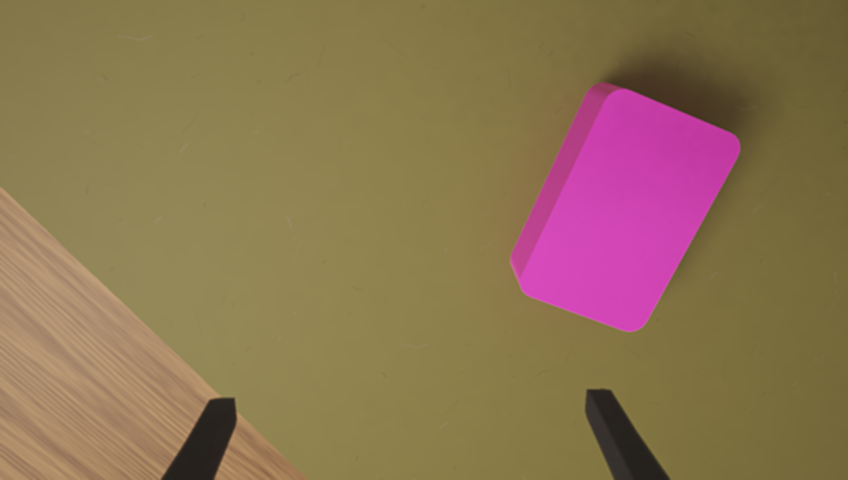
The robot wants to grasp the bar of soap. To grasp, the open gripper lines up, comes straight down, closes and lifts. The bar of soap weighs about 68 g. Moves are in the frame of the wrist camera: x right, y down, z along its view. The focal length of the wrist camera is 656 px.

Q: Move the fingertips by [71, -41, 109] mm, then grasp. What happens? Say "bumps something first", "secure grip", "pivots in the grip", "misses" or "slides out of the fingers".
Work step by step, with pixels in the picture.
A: Open fingertips: [519, 217] and [706, 214]
Their height above the table: 9 mm
Way in: clear.
The fingers overlap it by 13 mm from their tips.
Width at the pads: 55 mm
Once gripped, the pads press on it about 20° from head-on.
Weight: about 68 g
Center of mass: [616, 208], 3 mm horizontally from the middle of where it's gripped
The pads can hold that.
Answer: secure grip

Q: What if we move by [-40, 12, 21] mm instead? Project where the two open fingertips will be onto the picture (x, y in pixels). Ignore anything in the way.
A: [88, 437] and [389, 429]

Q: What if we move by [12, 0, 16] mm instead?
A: [312, 389] and [622, 382]
